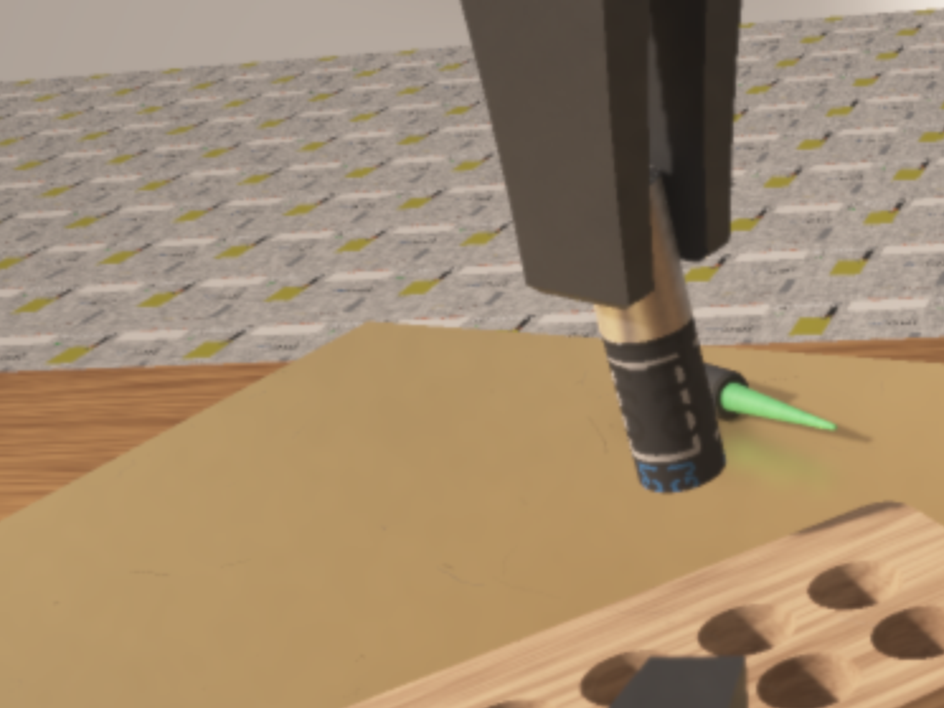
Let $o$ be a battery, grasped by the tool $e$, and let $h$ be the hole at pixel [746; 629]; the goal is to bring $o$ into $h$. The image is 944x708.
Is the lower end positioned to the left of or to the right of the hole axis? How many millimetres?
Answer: left, 5 mm

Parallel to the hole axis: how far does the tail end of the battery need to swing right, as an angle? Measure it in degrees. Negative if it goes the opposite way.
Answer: 3

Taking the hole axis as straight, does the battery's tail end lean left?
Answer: yes

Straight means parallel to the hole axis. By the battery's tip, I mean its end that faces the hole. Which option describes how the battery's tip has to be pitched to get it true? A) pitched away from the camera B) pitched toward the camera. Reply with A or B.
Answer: B

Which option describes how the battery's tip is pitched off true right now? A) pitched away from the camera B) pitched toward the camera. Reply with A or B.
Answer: A

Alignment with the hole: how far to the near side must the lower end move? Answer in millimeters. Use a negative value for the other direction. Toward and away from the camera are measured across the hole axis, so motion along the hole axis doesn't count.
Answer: 30

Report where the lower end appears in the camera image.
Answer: x=683, y=471

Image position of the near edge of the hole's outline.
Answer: x=752, y=655

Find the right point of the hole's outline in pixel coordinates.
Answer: x=796, y=620

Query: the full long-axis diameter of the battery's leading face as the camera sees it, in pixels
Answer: 90 px

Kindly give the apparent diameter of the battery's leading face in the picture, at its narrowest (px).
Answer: 41 px

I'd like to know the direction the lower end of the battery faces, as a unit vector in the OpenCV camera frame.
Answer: [0.15, 0.88, 0.46]

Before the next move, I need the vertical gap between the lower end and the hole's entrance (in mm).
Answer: 14 mm

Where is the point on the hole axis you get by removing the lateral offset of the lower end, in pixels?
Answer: x=732, y=548

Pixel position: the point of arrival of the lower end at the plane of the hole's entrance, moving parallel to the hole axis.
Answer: x=697, y=547

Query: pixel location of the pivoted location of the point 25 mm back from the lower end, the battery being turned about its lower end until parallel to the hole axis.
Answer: x=655, y=327
